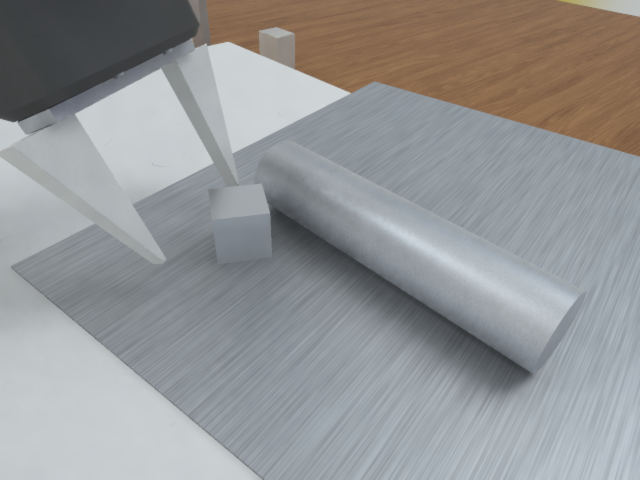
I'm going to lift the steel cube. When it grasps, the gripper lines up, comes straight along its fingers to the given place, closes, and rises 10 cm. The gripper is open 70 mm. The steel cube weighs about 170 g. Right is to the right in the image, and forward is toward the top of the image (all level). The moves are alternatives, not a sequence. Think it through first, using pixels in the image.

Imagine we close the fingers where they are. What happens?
Open fingertips: (161, 261) and (233, 187)
Their height above the table: 14 mm
Way in: clear.
The fingers overlap it by 7 mm from their tips.
They only catch its edge, so the first finger pushes it aside.
Answer: A finger catches its edge, and pushes it aside.

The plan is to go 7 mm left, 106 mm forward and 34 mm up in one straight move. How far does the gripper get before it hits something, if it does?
Path of the gripper's tip: (201, 220) to (215, 82)
Height above the table: 14 mm to 48 mm
Nothing is in the way.
Answer: All the way

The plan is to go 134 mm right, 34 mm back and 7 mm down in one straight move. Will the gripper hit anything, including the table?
Path of the gripper's tip: (201, 220) to (469, 279)
Height above the table: 14 mm to 8 mm
After 12 mm, a finger hits the steel rod at (256, 188).
Answer: Yes.
